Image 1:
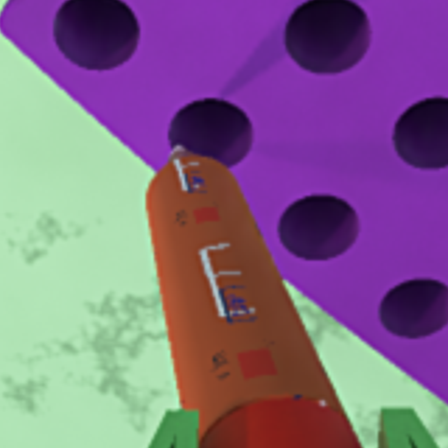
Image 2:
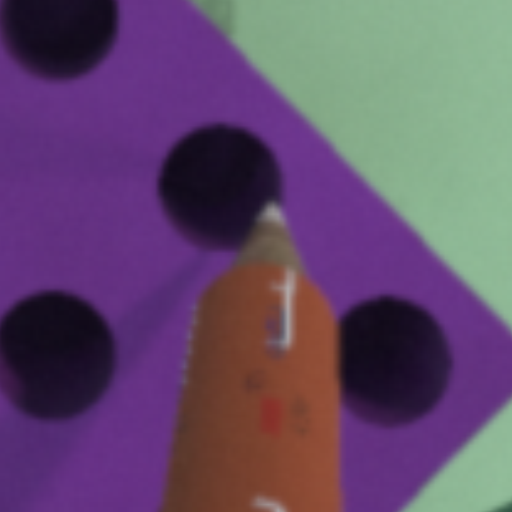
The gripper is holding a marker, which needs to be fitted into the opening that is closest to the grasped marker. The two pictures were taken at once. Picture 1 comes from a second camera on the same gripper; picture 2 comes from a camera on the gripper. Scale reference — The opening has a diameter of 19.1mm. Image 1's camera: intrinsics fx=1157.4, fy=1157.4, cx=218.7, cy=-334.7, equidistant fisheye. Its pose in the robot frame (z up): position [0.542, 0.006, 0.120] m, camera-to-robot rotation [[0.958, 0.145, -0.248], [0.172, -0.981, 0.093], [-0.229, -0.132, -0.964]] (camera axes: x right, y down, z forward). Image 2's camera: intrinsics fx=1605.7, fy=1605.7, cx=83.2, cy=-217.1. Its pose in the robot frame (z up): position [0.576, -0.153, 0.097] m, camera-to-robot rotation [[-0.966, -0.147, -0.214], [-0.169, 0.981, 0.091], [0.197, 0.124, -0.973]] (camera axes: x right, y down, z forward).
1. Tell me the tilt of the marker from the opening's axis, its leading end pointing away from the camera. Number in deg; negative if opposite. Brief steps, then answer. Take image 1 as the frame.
Leading end at (178, 149)
50 mm back along its center line: (200, 222)
If it were straight, that would be at (164, 281)
The difference has a component of 55.8 px towards the camera
At about 4.54 px/mm, that's 55.8 / 4.54 = 12.3 mm
Its rear end leans asin(12.3 / 50) = 14° that way, so its leading end points away from the camera
=> 14
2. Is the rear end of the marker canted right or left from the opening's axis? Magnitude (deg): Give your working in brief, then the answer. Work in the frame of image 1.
Leading end at (178, 149)
50 mm back along its center line: (200, 222)
If it were straight, that would be at (164, 281)
The difference has a component of 31.4 px right
At about 5.74 px/mm, that's 31.4 / 5.74 = 5.5 mm
Its rear end leans asin(5.5 / 50) = 6° that way, so its leading end points left
=> 6 deg right
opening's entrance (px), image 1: (210, 135)
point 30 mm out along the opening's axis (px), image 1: (207, 204)
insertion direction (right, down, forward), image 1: [0.02, -0.09, 1.00]
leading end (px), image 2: (272, 210)
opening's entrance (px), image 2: (220, 187)
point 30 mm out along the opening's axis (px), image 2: (236, 222)
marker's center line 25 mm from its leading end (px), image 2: (266, 287)
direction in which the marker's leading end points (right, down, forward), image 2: [0.14, -0.14, 0.98]
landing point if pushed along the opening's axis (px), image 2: (265, 199)
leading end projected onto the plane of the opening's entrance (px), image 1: (180, 128)
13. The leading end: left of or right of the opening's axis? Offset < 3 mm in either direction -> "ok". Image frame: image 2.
right
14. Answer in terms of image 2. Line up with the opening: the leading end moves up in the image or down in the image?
up
